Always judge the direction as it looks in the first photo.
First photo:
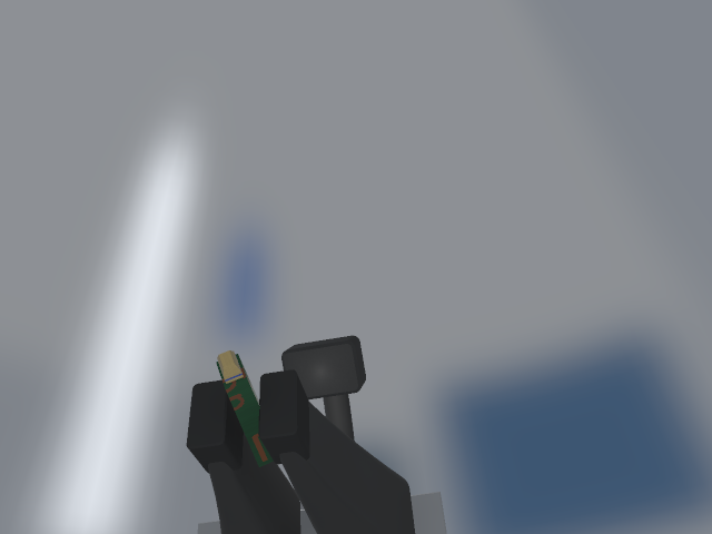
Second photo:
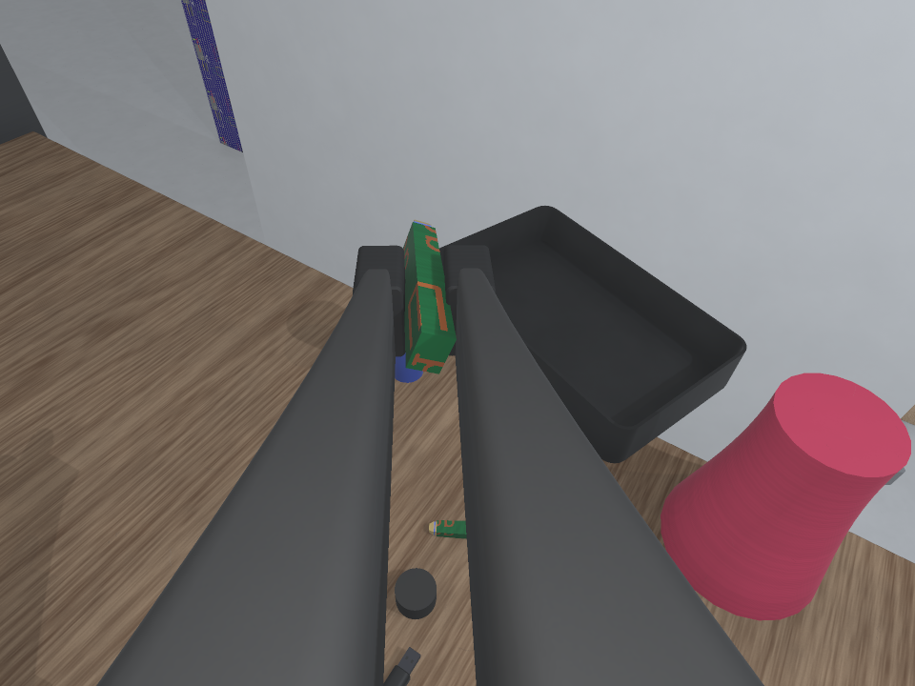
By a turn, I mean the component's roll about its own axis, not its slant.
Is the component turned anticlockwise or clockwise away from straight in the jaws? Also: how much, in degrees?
19 deg anticlockwise

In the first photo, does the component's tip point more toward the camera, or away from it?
Toward

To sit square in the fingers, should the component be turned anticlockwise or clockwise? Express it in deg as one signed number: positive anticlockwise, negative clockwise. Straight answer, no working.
-19
